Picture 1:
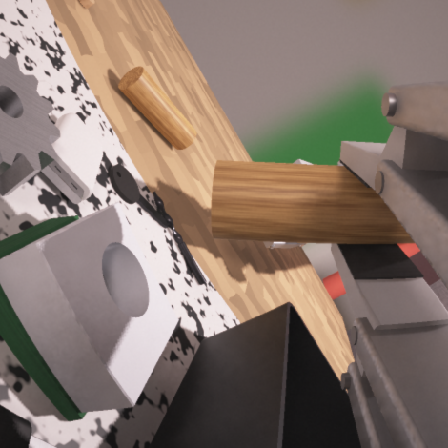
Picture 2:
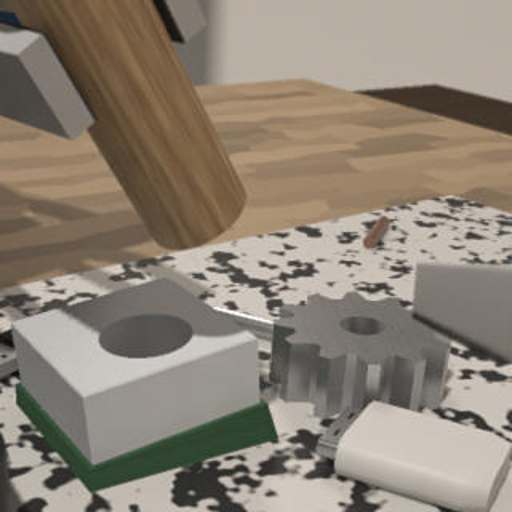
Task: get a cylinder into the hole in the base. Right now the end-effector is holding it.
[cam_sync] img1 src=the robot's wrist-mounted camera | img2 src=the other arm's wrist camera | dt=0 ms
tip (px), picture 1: (216, 199)
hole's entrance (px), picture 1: (127, 279)
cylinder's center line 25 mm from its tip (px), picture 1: (295, 203)
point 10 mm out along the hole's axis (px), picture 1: (152, 270)
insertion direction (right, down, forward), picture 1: [-0.91, 0.39, 0.10]
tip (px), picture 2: (198, 213)
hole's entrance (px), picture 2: (145, 335)
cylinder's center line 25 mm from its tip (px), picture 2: (152, 130)
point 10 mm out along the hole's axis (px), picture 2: (142, 301)
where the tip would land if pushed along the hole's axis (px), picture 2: (206, 340)
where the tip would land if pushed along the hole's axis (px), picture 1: (126, 236)
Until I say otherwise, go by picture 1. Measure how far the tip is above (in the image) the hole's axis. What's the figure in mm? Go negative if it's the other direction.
13
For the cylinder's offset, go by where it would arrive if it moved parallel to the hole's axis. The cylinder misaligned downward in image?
No
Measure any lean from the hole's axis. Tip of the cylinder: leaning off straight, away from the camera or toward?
Toward
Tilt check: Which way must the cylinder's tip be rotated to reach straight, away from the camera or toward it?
The tip must be rotated 9° away from the camera.
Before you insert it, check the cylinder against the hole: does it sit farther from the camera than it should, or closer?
Farther
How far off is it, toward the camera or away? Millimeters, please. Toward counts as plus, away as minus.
-10 mm
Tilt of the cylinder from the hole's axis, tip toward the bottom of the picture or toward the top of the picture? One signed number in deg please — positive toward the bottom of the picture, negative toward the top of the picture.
-25
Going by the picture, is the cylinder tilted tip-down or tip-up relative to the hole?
tip-up
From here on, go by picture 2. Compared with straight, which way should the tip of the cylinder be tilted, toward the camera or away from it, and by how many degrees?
Toward the camera, 16°
